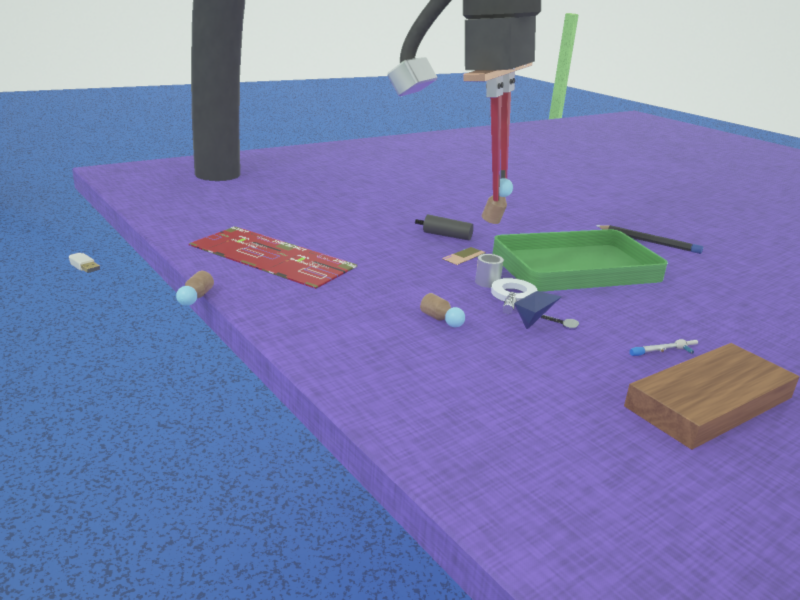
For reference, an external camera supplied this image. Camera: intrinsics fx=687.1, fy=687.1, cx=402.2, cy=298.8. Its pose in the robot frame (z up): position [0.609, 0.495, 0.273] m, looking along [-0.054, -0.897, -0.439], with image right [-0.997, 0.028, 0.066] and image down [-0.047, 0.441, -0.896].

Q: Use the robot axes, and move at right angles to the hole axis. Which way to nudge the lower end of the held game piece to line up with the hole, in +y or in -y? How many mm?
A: Can't tell exactly from this view: somewhere between 2.0 mm +y and 12.0 mm +y. A closer look or another angle would help.
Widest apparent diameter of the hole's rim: 20 px
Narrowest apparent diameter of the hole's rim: 7 px
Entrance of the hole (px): [490, 258]
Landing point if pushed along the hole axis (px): [485, 256]
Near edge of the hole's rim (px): [490, 262]
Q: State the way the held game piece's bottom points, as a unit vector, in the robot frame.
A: [0.22, -0.14, -0.96]
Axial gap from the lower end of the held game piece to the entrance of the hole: 38.0 mm
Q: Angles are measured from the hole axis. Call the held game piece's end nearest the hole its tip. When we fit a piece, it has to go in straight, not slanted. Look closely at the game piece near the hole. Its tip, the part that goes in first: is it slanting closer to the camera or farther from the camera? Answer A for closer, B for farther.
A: B
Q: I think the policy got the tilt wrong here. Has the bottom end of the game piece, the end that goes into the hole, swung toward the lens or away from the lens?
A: away
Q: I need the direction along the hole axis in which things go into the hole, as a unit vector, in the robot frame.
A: [0.00, 0.00, -1.00]
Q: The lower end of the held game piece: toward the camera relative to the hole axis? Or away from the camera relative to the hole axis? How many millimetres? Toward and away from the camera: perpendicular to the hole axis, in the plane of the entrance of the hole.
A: Hard to tell from this view: probably between 1.0 mm away and 12.0 mm away. I'd look again from closer, or from another side.
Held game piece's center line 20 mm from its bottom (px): [498, 200]
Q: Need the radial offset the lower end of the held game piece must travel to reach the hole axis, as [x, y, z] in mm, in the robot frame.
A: [-4.2, 4.7, 0.0]
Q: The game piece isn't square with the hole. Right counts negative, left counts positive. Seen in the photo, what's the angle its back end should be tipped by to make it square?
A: 14.1°
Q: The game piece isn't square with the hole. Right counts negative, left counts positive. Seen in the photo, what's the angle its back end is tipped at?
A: -14.1°
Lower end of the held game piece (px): [490, 219]
